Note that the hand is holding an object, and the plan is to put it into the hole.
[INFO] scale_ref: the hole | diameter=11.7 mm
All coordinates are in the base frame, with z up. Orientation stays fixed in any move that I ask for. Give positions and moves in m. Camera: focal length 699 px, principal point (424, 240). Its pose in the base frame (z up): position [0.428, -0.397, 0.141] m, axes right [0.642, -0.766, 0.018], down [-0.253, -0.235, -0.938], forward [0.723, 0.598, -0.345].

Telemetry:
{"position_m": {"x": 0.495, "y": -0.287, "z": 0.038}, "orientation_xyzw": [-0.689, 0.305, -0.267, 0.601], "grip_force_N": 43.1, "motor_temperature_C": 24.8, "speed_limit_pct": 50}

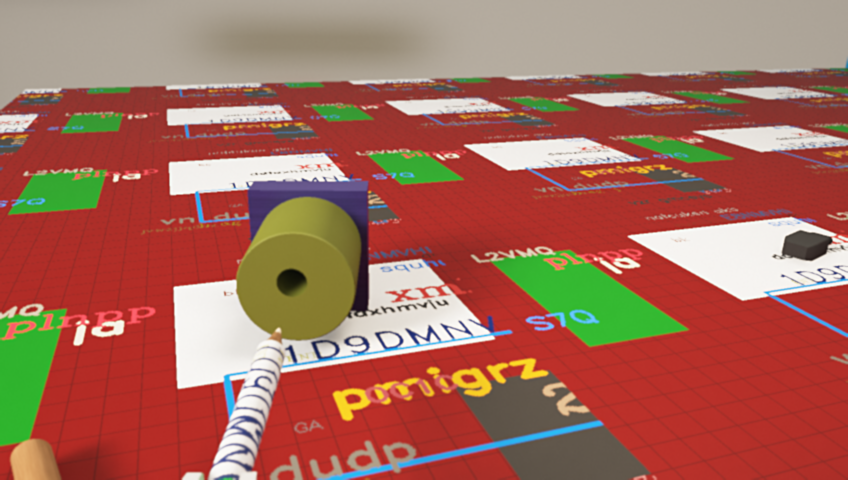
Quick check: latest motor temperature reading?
24.8 C
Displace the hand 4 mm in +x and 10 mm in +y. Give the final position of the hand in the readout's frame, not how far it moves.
{"x": 0.499, "y": -0.277, "z": 0.038}
